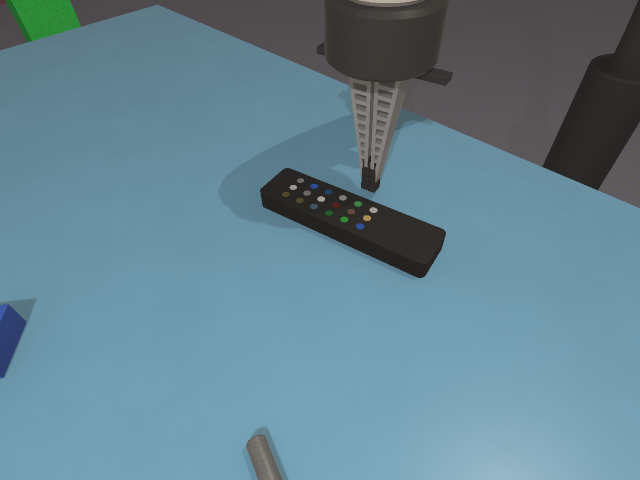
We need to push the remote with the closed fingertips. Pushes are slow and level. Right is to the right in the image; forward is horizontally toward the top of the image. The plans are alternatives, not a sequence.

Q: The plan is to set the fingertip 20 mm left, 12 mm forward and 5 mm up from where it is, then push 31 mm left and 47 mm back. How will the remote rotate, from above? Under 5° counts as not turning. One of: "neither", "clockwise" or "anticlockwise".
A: anticlockwise

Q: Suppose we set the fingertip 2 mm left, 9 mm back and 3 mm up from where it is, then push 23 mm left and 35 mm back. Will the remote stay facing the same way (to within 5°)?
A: Yes

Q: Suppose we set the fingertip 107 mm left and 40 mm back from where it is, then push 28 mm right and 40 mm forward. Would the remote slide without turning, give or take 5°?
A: No.
